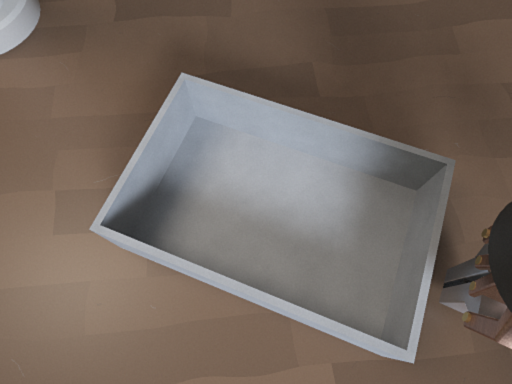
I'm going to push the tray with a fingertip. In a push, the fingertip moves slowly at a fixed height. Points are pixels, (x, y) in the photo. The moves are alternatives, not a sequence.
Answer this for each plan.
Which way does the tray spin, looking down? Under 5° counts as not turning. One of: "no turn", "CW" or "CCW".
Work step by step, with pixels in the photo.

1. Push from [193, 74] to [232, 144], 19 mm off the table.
Center of mass: [276, 210]
Looking along the push, its line passes 4 mm right of the center of mass.
The fingertip meets that side 49° from head-on, so it slides along it, and the force ends up right of the center of mass.
That turns it counterclockwise.
Answer: CCW

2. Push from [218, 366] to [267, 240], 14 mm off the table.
Center of mass: [276, 210]
Looking along the push, its line passes 2 mm right of the center of mass.
That leaves almost no lever to turn it.
Answer: no turn
